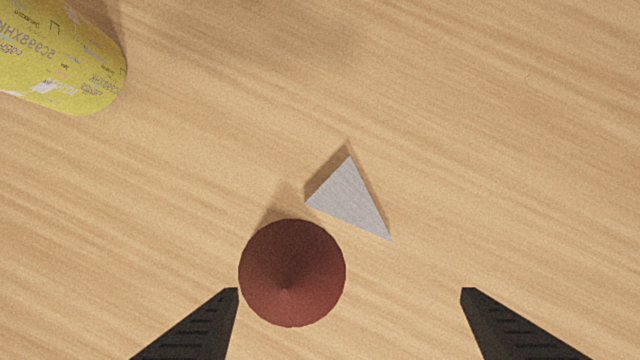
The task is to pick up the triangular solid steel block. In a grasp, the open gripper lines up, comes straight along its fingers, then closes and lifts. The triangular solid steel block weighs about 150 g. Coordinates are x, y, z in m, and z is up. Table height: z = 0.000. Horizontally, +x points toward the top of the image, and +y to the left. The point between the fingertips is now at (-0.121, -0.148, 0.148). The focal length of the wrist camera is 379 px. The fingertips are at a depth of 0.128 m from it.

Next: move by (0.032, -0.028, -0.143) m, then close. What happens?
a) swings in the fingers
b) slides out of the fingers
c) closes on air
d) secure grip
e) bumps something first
e

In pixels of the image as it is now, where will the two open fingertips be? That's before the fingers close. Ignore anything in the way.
(321, 202) and (425, 202)

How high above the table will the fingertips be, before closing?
0.005 m

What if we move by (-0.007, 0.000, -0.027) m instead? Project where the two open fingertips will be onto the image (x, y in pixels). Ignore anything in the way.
(252, 295) and (436, 295)
